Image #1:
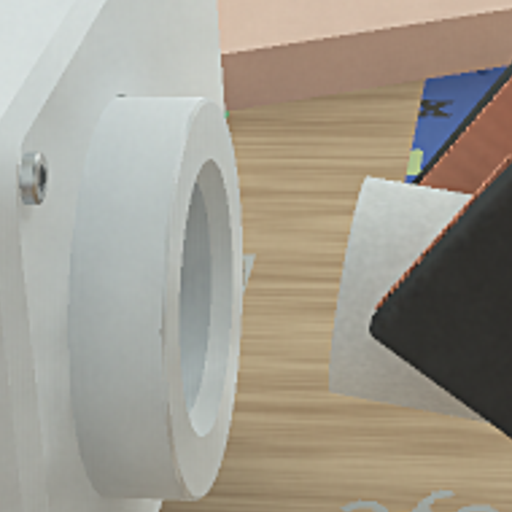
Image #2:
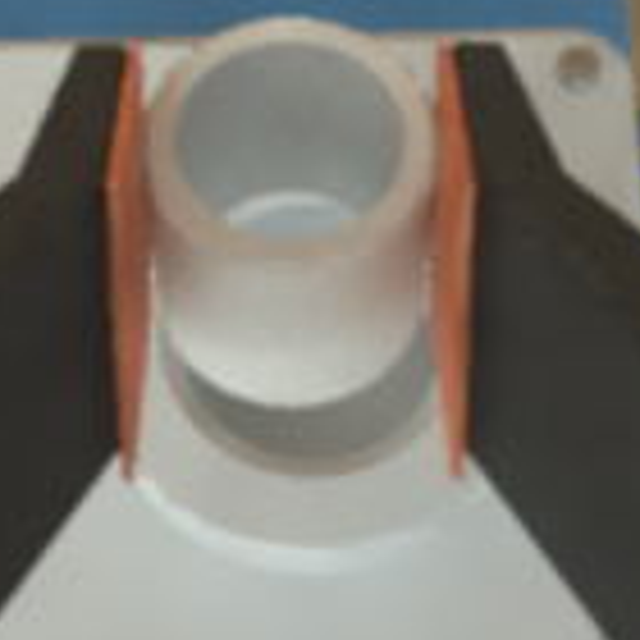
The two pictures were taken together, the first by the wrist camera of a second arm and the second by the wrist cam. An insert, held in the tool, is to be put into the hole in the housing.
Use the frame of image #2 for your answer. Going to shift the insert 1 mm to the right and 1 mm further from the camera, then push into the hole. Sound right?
Not yet. Swing the insert's tail end 2 deg to the left and 9 deg nearer to the camera, pivoting on its leading end. Then make that move, and push it straight in.
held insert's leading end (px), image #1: (349, 283)
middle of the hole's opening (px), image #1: (207, 296)
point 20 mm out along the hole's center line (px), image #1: (405, 302)
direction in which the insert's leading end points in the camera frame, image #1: [-0.97, -0.16, 0.16]
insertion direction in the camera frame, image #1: [-0.98, 0.00, 0.19]
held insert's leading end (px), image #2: (290, 281)
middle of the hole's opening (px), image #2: (311, 321)
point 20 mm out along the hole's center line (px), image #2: (306, 243)
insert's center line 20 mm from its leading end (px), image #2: (290, 151)
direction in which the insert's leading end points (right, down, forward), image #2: [0.01, 0.59, 0.81]
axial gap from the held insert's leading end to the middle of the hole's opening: 14 mm
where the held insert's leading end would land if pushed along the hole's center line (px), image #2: (295, 333)
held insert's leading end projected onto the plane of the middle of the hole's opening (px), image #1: (209, 279)
